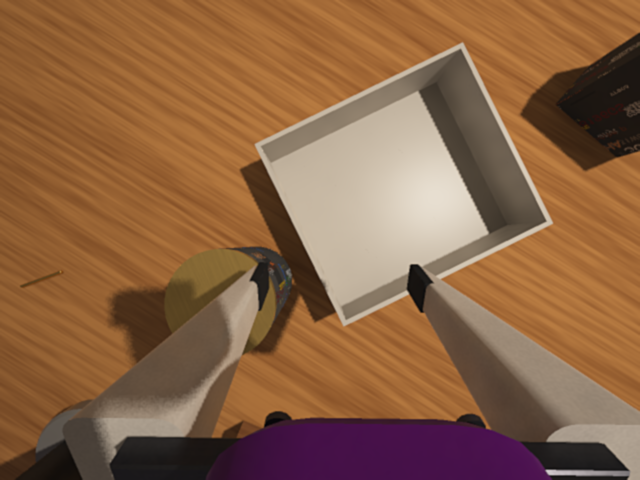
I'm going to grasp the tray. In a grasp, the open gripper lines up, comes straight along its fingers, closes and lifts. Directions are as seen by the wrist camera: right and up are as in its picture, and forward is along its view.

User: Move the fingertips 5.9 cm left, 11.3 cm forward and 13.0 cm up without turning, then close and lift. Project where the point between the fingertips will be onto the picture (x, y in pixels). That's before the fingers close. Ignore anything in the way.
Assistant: (269, 124)

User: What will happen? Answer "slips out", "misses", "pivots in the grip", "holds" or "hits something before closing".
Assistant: hits something before closing

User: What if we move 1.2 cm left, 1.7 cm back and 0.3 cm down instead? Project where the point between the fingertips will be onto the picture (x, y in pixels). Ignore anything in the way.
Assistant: (315, 288)

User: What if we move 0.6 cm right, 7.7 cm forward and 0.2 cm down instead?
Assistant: (339, 265)
